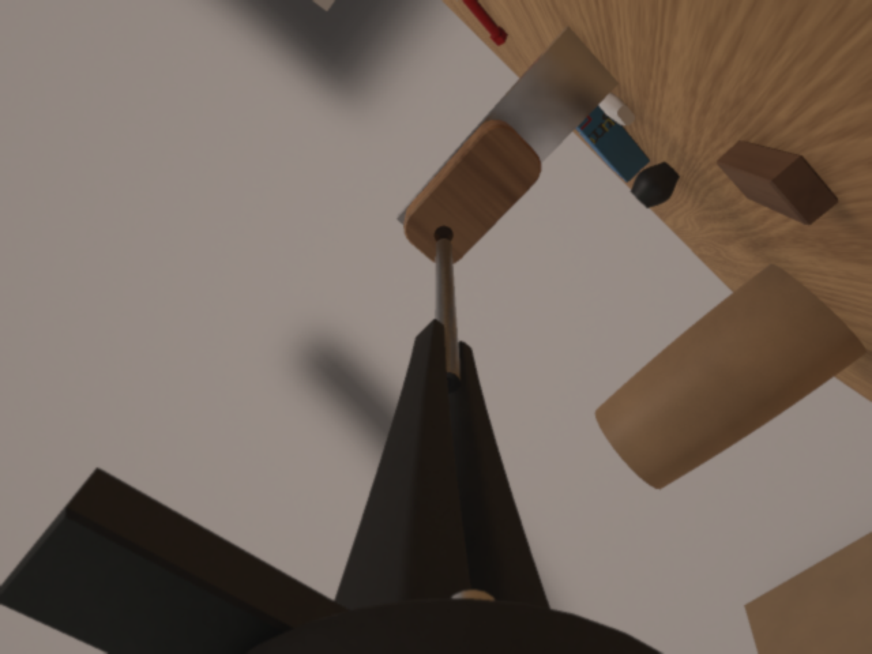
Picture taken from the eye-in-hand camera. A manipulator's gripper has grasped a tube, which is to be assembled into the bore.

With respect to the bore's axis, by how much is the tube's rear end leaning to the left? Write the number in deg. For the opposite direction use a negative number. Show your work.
Leading end at [443, 246]
50 mm back along its center line: [445, 295]
If it were straight, that would be at [445, 295]
The difference has a component of 0.0 px to the right
At about 2.98 px/mm, that's 0.0 / 2.98 = 0.0 mm
Its rear end leans asin(0.0 / 50) = 0° that way
=> 0
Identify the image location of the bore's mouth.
[443, 235]
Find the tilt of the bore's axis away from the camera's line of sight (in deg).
18°
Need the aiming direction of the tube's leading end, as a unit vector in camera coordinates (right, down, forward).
[0.00, -0.45, 0.89]
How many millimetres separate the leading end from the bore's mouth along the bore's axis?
14.3 mm
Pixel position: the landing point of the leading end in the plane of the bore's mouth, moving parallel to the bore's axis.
[443, 235]
